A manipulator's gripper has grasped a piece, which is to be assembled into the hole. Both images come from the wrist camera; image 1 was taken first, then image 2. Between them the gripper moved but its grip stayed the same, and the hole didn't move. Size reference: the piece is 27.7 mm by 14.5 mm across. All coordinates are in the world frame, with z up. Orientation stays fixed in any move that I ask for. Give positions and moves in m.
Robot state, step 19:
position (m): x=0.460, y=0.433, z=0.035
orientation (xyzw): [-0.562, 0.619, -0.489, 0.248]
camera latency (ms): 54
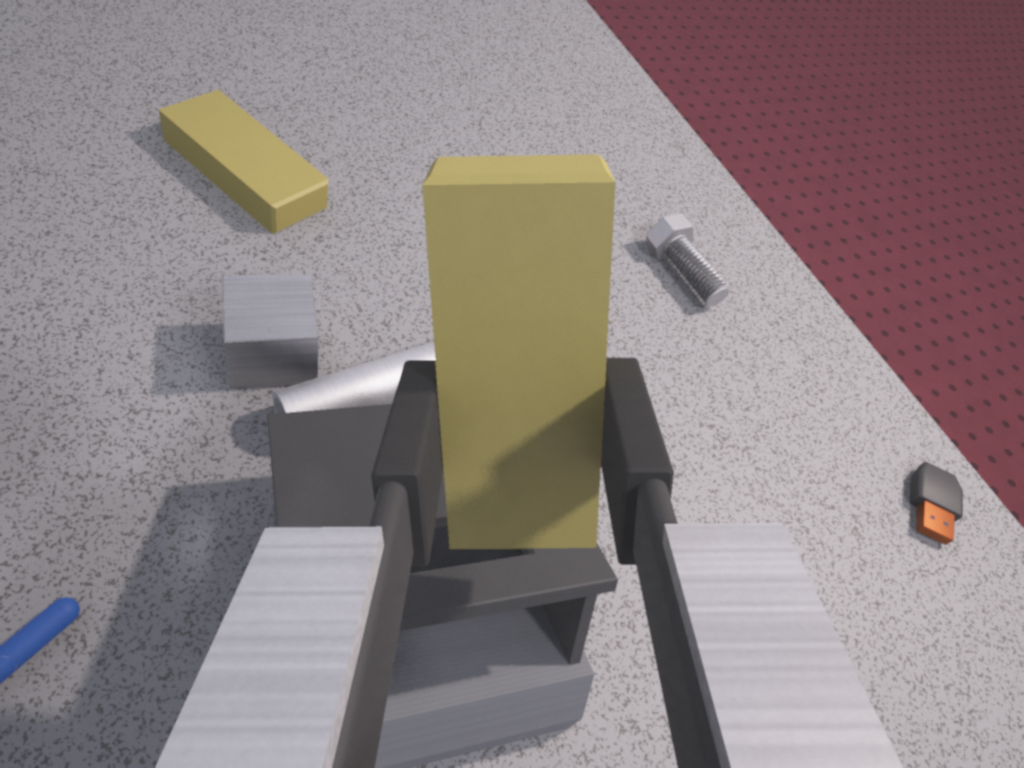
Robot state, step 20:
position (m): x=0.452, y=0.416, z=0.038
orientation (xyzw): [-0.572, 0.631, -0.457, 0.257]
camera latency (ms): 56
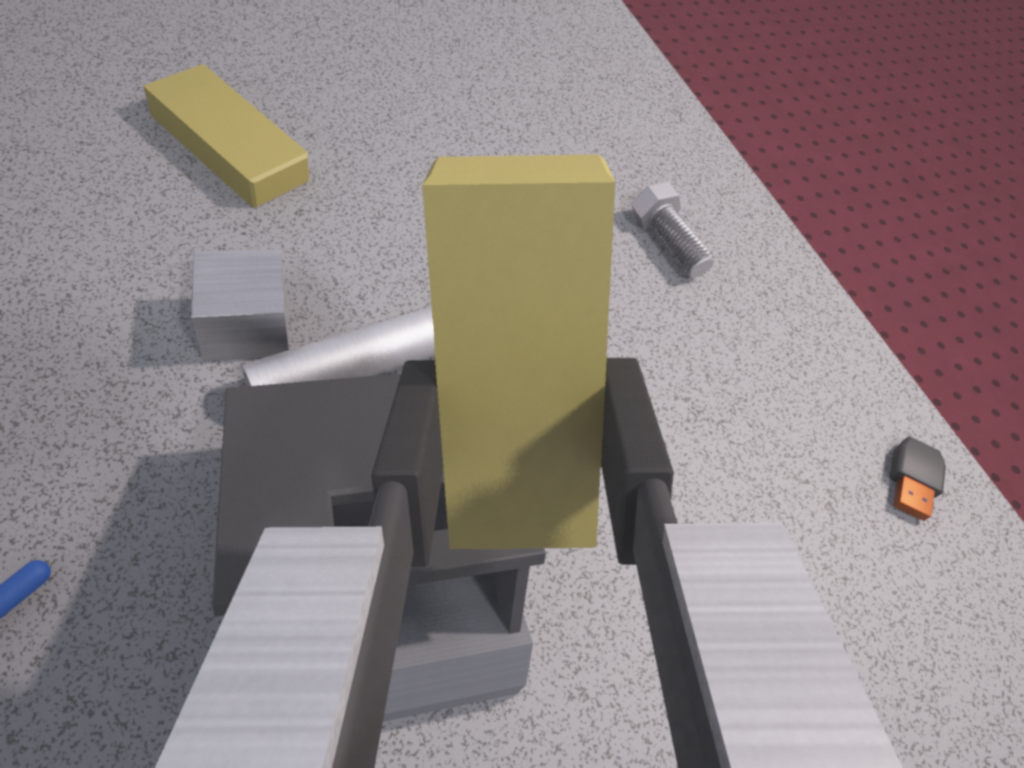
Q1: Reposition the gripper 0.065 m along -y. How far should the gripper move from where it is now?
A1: x=0.000, y=-0.065, z=0.000
